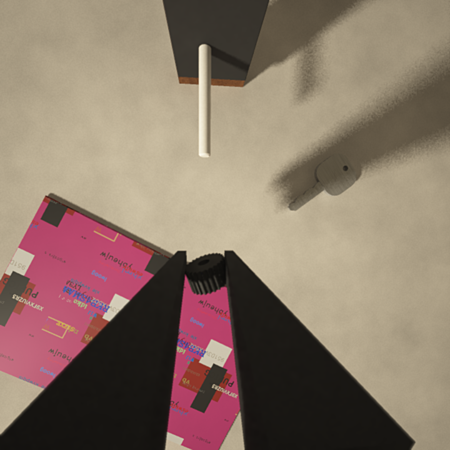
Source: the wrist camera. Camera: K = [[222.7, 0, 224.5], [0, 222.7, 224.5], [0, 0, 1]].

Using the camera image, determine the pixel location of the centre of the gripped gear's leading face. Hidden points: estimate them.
(203, 262)
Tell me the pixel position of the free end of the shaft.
(204, 156)
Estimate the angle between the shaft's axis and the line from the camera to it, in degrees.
76 degrees
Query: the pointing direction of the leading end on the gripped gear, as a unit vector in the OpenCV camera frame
[-0.30, -0.92, -0.24]
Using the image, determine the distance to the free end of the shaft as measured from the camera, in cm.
12.1 cm
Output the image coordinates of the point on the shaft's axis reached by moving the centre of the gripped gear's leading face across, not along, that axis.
(204, 261)
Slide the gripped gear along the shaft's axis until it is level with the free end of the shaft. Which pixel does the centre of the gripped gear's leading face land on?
(203, 154)
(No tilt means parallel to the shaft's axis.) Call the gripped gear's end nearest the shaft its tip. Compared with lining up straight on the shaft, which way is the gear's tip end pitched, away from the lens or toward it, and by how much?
Toward the lens, 10°
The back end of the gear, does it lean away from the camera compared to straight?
Yes
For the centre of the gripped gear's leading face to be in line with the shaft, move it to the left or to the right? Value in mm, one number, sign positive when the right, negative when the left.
0.5
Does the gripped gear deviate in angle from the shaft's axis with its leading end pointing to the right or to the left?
Left
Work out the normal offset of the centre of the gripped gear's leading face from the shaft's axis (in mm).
2.8 mm
